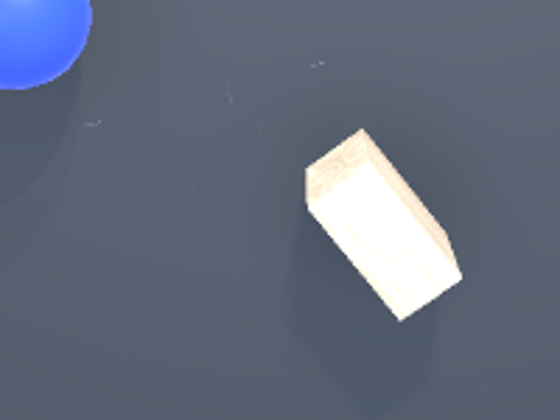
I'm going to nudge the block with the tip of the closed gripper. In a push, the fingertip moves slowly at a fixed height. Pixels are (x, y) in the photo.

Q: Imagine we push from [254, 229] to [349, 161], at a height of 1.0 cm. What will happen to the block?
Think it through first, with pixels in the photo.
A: In the photo, it goes mostly right.
The center of mass is at [380, 221]. Projected to the push's height, it's at [378, 212].
The push's line passes above the center of mass.
Pushing right, above the center of mass, turns it clockwise.
Answer: It slides, and turns clockwise by about 45° (seen from above).
